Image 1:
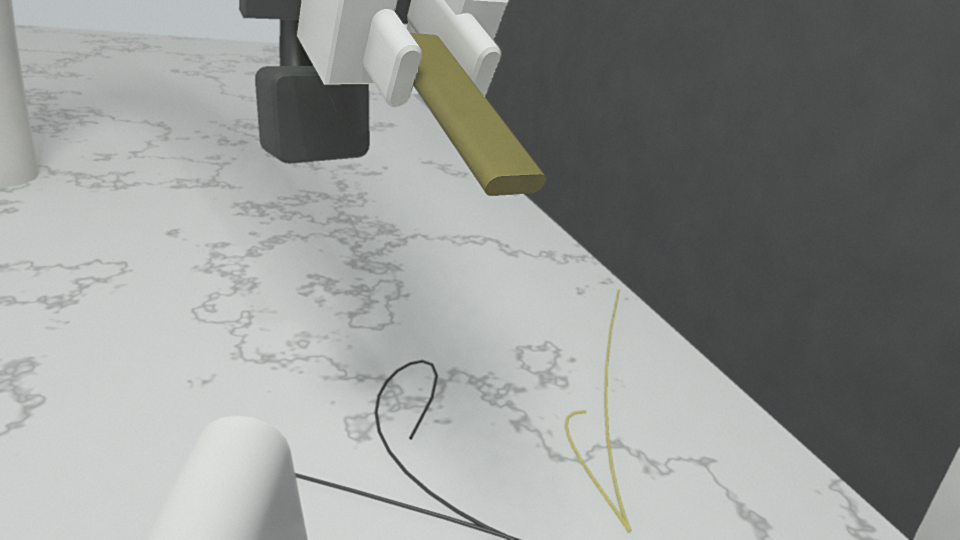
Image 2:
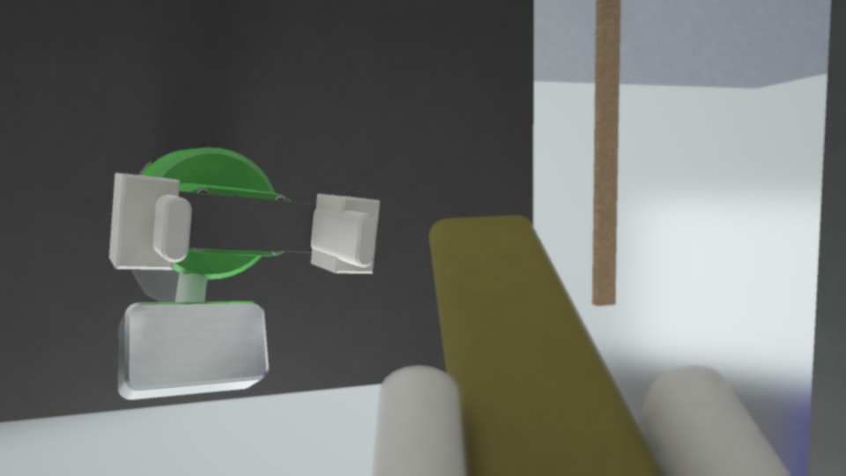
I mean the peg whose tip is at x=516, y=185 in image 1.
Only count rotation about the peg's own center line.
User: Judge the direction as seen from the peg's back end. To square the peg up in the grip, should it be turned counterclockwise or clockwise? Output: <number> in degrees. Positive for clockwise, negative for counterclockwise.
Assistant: +1.9
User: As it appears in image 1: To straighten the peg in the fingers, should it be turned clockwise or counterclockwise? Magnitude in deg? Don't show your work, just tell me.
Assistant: 1.9 deg counterclockwise
